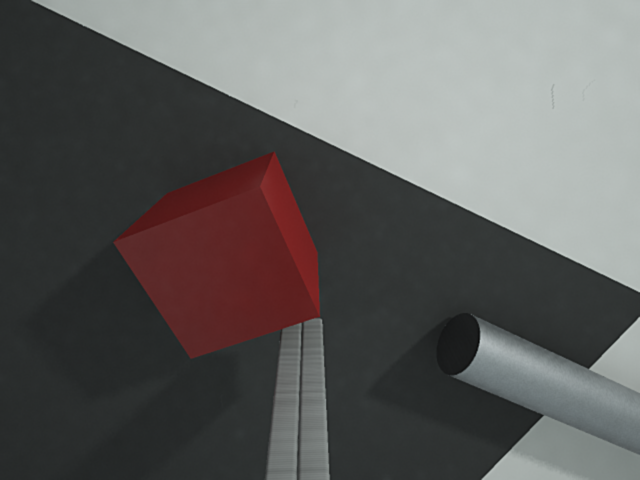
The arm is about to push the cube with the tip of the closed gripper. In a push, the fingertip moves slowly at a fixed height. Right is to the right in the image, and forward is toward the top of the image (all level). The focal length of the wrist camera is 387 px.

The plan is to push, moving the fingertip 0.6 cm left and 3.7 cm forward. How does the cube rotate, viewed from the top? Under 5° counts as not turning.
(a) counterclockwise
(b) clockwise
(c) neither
a
